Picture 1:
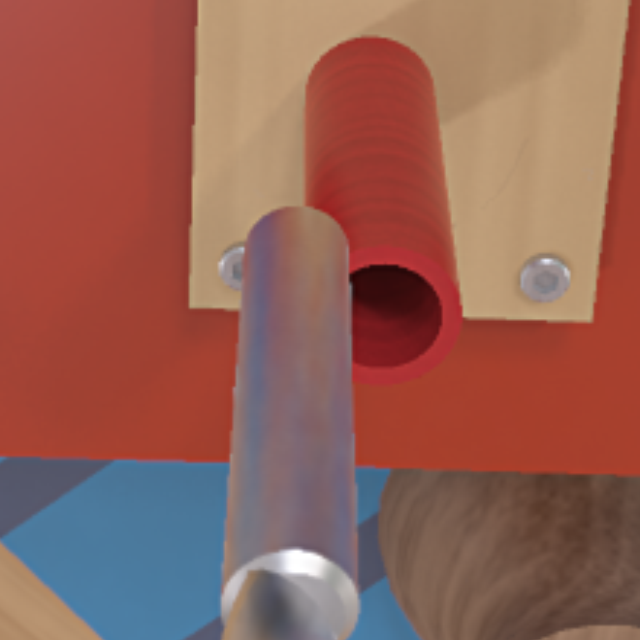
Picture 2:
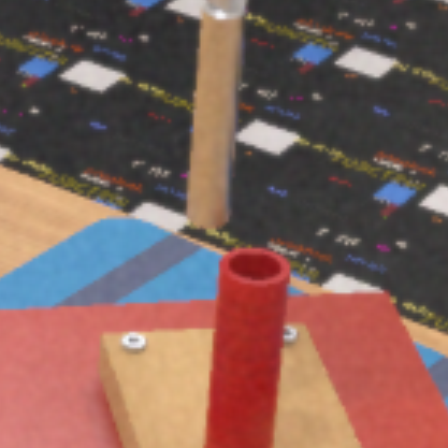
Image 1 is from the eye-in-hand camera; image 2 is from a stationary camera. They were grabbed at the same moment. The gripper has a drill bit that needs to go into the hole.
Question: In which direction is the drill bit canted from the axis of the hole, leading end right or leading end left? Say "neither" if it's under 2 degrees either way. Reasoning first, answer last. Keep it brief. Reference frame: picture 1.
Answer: Leading end at (296, 247)
30 mm back along its center line: (292, 479)
If it were straight, that would be at (292, 479)
The difference has a component of 0.0 px right
At about 16.2 px/mm, that's 0.0 / 16.2 = 0.0 mm
Its back end leans asin(0.0 / 30) = 0° that way
Final answer: neither
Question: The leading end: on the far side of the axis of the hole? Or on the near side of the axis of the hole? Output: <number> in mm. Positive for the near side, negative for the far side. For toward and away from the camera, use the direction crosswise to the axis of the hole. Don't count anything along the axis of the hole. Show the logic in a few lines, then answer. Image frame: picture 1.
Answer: Picture 1: leading end at (296, 247), hole at (382, 316)
Picture 2: leading end at (207, 219), hole at (254, 266)
Let g be the gap along the axis, d the offset away from picture 1's camera, and s the offset to the right in picture 1
s ≈ -6.5 mm
In picture 1 it looks -5.6 mm out along the axis: 0.51 g + 0.86 d + 0.03 s = -5.6
In picture 2 it looks 7.4 mm out along the axis: 0.86 g - 0.48 d + 0.18 s = 7.4
Solving: g = 4.9 mm, d = -9.2 mm
Final answer: 9.2
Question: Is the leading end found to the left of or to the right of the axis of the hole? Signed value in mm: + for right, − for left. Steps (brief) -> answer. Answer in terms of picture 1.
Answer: Leading end at (296, 247), hole at (382, 316)
Gap along the axis ≈ 4.9 mm
Pushed straight in, it lands at (297, 217)
Its miss has a component of 83.2 px left
Scale that way ≈ 12.83 px/mm
Offset = 83.2 / 12.83 = 6.5 mm
Final answer: -6.5
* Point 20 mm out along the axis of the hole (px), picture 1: (390, 462)
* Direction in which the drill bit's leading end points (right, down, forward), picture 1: [-0.05, -0.40, 0.91]
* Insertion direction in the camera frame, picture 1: [-0.05, -0.40, 0.91]
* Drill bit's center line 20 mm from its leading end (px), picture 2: (215, 122)
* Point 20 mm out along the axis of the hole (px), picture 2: (263, 168)
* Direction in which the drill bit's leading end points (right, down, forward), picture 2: [-0.03, 0.89, 0.45]
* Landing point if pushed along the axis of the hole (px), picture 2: (205, 243)
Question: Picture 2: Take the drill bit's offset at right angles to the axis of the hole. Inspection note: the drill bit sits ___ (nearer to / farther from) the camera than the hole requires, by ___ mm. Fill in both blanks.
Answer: Farther from, 6.3 mm
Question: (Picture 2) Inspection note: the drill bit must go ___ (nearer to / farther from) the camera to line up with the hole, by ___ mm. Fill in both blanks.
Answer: Nearer to, 6.3 mm
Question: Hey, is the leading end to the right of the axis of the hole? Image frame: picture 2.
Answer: No
